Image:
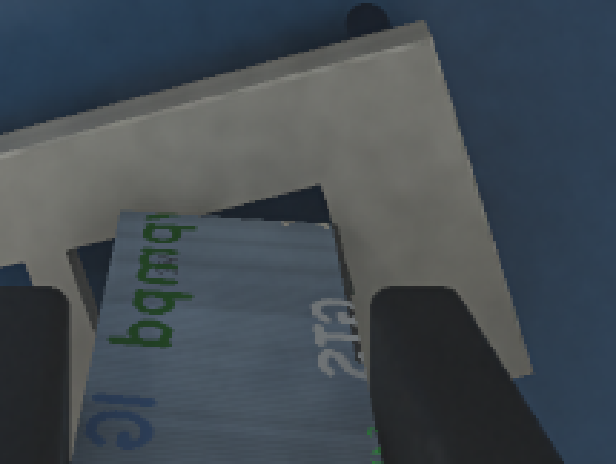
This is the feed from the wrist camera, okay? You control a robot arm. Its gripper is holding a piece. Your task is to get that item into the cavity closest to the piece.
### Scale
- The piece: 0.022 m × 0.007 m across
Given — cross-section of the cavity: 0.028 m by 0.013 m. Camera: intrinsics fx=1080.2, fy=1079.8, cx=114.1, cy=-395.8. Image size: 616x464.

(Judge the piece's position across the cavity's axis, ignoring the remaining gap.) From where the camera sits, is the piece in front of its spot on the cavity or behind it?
in front
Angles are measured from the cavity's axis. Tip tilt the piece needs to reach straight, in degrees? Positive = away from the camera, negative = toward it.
-10°
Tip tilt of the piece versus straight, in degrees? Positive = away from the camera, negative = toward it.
+10°
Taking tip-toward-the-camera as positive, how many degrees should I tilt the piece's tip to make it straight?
10 degrees
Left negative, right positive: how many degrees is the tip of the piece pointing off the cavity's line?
3°
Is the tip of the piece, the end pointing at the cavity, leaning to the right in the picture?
Yes
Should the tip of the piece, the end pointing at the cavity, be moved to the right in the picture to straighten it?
No
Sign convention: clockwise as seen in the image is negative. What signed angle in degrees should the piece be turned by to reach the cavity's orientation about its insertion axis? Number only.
18
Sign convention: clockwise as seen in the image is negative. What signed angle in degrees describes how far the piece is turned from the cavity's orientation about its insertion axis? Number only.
-18
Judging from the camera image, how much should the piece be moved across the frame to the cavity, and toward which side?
2 mm toward the left
